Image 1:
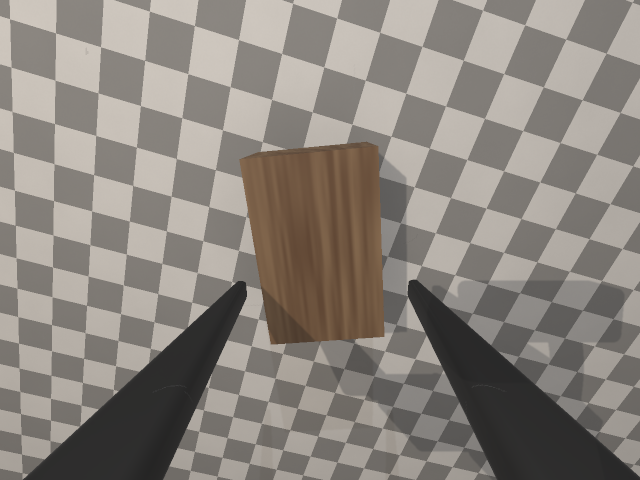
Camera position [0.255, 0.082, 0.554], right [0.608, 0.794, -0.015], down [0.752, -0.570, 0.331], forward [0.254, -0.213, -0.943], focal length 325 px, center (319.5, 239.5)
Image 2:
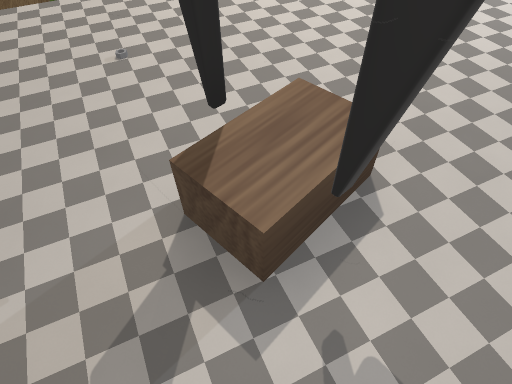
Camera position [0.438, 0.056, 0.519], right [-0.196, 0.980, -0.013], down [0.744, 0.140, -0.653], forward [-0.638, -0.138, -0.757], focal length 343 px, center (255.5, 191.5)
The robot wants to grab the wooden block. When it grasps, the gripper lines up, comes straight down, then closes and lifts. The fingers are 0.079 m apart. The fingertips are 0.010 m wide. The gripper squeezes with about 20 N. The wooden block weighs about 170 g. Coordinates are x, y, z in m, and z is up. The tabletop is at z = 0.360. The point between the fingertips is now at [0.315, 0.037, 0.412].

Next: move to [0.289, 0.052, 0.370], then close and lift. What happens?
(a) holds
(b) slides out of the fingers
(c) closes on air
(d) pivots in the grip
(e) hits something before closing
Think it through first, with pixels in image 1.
Open fingertips: [251, 209] and [386, 208]
Their height above the table: 0.010 m
Way in: clear.
The fingers overlap it by 0.034 m from their tips.
Width at the pads: 0.063 m
Once gripped, the pads press on it head-on.
Weight: about 170 g
Center of mass: [319, 241], 0.016 m horizontally from the middle of where it's gripped
The pads can hold that.
Answer: a
